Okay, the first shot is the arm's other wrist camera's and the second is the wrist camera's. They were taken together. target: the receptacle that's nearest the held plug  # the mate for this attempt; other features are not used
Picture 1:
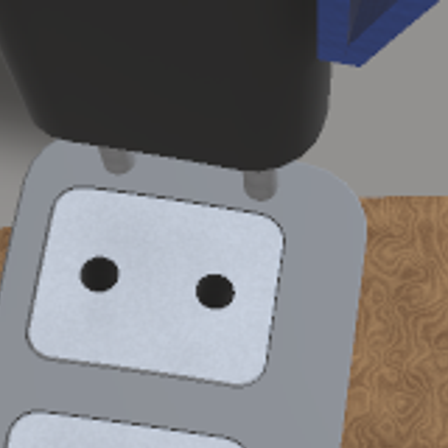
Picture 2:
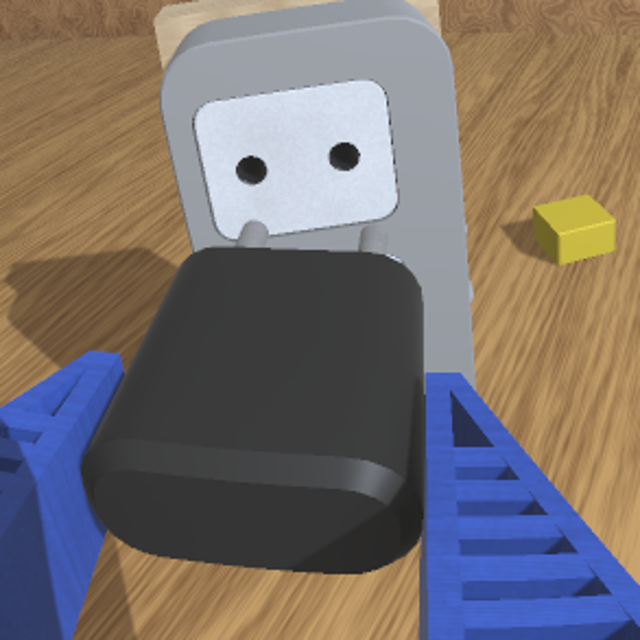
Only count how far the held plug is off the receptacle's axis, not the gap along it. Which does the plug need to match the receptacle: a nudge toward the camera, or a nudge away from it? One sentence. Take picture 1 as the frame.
It needs a nudge toward the camera.

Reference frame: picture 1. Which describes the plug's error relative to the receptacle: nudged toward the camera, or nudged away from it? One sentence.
It's nudged away from the camera.

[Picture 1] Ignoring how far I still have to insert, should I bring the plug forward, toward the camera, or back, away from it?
I should bring it forward.

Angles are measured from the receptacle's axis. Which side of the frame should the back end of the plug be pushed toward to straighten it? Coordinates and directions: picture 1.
Right

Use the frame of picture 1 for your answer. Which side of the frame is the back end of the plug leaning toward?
Left

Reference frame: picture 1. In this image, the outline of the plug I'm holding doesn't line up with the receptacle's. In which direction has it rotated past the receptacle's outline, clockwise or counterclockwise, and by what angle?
Clockwise, 7°.

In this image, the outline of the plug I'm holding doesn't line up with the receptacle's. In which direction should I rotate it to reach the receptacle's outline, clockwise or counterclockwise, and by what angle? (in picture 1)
Counterclockwise, 7°.

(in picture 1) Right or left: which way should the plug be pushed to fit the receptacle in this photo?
It should be pushed to the left.

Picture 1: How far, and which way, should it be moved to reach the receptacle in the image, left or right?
2.2 mm left
